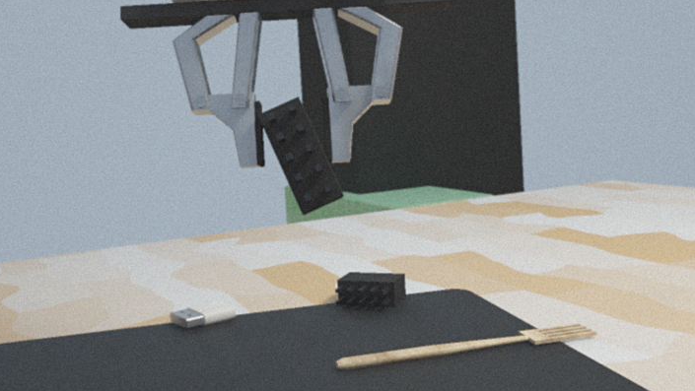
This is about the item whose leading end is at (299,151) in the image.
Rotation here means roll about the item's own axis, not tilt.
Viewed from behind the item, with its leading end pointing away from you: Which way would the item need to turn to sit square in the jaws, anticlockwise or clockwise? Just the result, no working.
Anticlockwise
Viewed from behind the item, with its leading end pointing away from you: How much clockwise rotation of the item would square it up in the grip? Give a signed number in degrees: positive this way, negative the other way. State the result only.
-21
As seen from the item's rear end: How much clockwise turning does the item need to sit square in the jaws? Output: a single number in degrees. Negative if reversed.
-21
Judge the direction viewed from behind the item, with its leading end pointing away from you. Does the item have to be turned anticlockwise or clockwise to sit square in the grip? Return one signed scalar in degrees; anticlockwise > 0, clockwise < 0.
21
